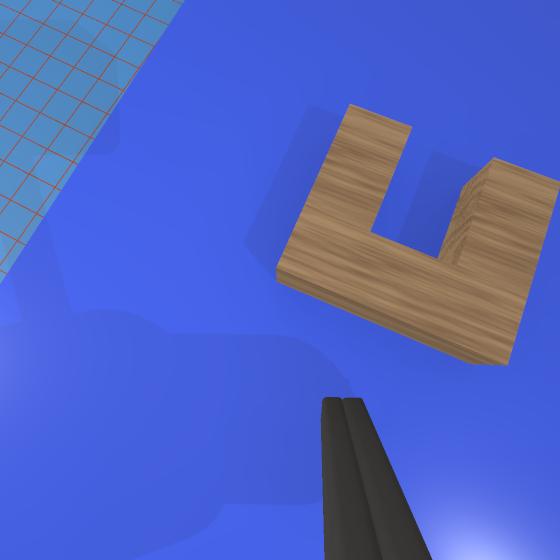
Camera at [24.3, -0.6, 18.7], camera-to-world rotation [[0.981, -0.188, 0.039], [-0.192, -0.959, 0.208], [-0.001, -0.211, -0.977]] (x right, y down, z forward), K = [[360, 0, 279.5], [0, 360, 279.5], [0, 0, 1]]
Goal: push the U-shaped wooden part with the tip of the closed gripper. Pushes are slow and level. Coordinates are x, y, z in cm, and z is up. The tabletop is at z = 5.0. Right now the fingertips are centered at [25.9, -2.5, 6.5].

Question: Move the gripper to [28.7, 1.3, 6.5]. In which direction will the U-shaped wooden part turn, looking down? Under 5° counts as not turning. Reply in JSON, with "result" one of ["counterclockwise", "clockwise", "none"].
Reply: {"result": "none"}

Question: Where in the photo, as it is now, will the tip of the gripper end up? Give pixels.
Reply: [395, 279]

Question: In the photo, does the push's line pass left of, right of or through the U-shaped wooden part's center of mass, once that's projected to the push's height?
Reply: Through it

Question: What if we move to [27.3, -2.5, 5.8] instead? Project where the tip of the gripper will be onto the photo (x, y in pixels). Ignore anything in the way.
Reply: [376, 396]

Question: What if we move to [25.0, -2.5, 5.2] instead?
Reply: [311, 407]

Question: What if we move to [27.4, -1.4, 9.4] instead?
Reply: [407, 364]

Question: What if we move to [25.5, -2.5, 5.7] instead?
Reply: [325, 407]
